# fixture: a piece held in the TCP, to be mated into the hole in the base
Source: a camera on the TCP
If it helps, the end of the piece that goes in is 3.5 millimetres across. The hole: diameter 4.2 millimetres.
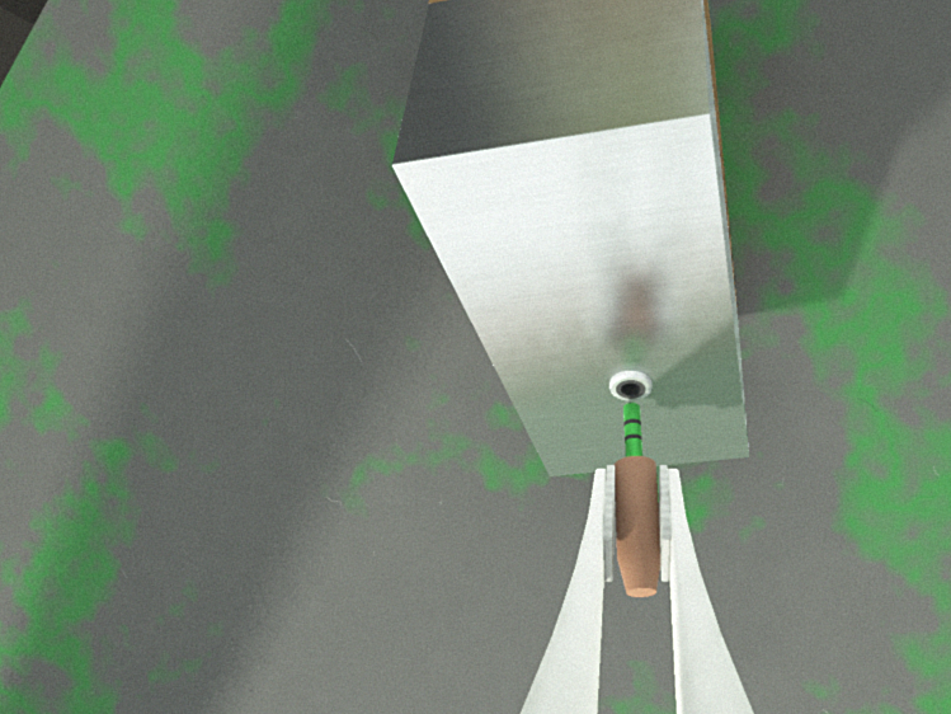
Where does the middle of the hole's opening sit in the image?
(630, 389)
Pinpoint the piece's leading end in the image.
(631, 405)
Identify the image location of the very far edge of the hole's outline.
(630, 395)
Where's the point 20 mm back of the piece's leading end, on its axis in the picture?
(636, 492)
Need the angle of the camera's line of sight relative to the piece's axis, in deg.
60°
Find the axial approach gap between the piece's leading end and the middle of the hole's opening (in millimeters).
1.4 mm
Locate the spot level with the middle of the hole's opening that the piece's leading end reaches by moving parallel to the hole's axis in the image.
(631, 399)
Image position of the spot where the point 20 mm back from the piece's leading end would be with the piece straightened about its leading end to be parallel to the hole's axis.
(631, 487)
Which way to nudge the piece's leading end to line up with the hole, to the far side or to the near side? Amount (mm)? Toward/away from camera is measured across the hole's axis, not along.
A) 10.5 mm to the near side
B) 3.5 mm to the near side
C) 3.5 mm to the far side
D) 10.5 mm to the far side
B
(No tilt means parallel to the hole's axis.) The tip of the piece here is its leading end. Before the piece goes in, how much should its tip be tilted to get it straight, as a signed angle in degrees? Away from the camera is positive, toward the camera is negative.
+7°
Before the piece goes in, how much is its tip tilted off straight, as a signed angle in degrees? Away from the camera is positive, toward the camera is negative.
-7°
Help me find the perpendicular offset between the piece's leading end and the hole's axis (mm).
3.5 mm
